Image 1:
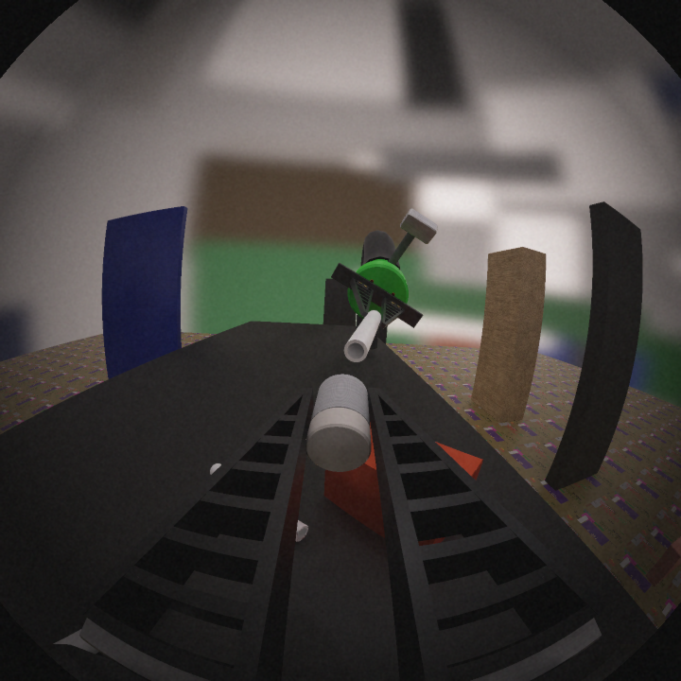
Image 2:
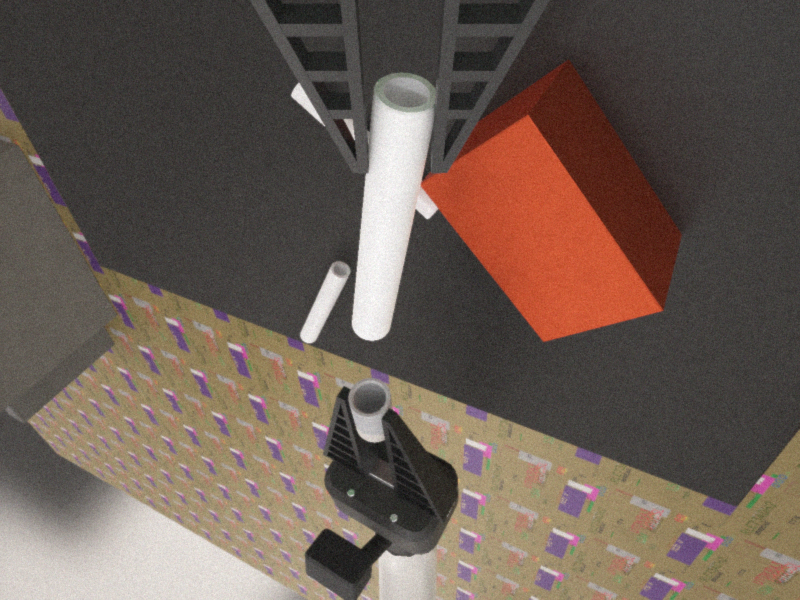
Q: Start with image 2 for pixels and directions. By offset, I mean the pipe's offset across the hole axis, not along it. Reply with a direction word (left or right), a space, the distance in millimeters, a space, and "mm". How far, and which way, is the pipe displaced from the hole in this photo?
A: right 7 mm
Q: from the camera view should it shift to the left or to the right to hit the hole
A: to the left
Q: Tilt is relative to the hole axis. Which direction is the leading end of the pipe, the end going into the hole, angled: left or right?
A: left
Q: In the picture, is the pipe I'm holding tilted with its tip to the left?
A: Yes
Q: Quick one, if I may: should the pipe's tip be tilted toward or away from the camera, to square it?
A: Toward
